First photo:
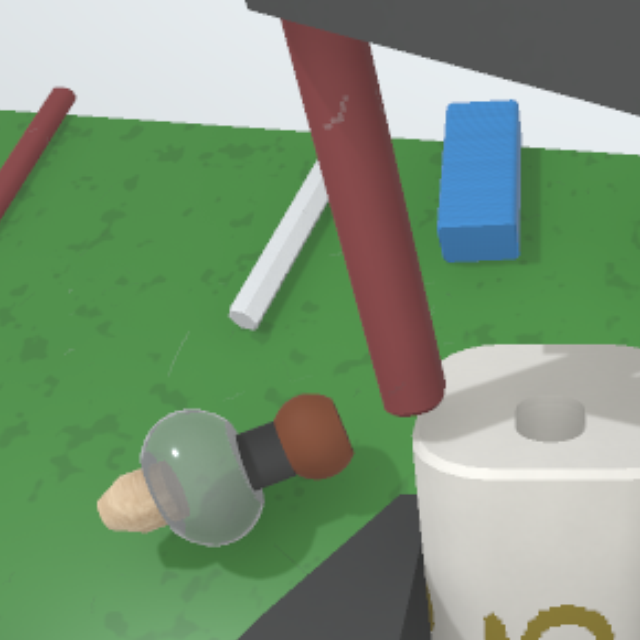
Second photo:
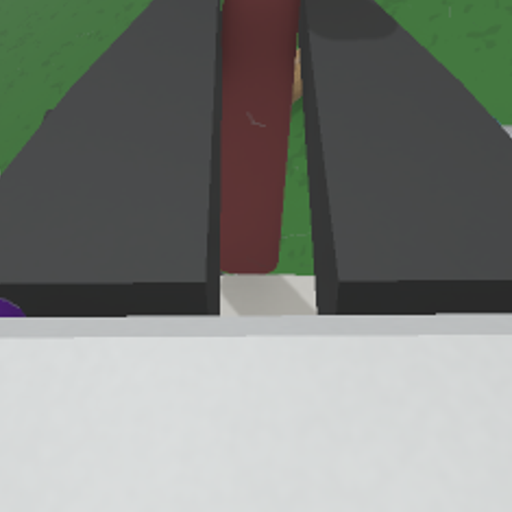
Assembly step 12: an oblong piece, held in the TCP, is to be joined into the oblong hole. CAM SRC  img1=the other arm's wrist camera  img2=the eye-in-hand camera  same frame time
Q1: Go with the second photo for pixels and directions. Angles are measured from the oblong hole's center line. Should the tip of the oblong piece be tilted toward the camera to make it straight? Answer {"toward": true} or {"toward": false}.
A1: {"toward": false}

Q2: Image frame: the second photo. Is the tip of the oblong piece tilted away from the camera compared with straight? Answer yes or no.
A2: no

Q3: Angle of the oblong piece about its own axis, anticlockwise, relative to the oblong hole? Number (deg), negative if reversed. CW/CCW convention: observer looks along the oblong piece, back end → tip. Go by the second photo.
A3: 3

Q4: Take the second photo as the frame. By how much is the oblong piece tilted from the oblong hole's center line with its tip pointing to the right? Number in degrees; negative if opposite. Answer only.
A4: -4

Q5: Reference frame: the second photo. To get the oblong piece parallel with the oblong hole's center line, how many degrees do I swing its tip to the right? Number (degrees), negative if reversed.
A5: 4

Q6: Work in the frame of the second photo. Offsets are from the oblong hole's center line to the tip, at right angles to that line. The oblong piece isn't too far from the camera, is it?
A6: Yes, it is.

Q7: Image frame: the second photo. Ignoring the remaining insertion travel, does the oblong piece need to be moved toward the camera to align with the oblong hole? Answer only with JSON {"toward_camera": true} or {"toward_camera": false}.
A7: {"toward_camera": true}

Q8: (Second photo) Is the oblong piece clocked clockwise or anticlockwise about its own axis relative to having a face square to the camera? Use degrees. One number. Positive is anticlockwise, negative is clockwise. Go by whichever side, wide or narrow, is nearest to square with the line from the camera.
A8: 3
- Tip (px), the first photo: [416, 399]
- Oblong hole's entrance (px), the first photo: [550, 417]
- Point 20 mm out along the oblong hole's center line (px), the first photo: [551, 191]
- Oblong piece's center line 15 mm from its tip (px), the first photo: [374, 227]
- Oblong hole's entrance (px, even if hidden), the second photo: [255, 359]
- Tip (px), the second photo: [245, 261]
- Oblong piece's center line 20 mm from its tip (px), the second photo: [253, 133]
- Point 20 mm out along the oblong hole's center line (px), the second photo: [253, 250]
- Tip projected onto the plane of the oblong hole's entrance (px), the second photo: [245, 274]
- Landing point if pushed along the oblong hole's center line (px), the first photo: [419, 425]

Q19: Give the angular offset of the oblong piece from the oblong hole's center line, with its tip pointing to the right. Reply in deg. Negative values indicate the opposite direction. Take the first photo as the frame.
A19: 8

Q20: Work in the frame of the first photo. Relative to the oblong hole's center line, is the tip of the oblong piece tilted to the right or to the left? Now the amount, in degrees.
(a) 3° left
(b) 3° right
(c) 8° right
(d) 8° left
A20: c
